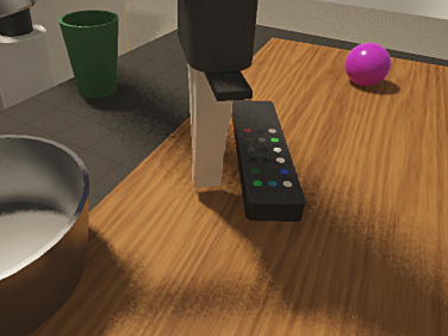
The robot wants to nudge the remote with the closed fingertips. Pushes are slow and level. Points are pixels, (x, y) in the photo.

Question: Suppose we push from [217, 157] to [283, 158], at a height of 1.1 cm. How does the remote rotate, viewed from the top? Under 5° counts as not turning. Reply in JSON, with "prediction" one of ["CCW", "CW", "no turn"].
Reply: {"prediction": "CCW"}
